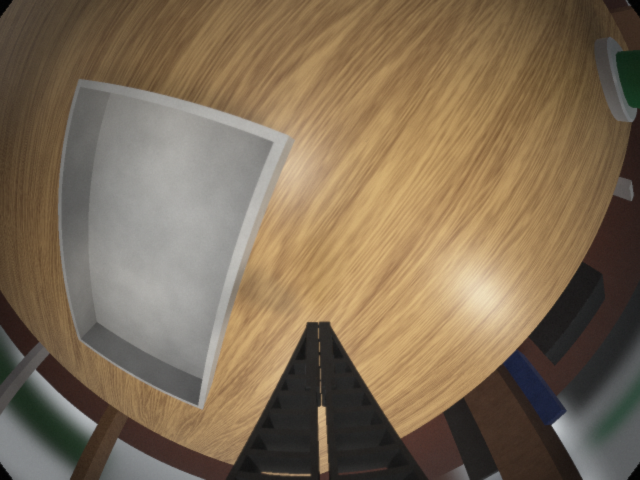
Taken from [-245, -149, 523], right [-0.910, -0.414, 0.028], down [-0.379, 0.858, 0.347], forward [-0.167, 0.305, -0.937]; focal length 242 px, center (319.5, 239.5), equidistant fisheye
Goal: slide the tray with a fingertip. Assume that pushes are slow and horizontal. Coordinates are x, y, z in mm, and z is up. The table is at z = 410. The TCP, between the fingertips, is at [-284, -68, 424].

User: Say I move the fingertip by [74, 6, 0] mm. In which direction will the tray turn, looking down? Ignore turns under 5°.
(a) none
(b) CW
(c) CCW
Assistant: a
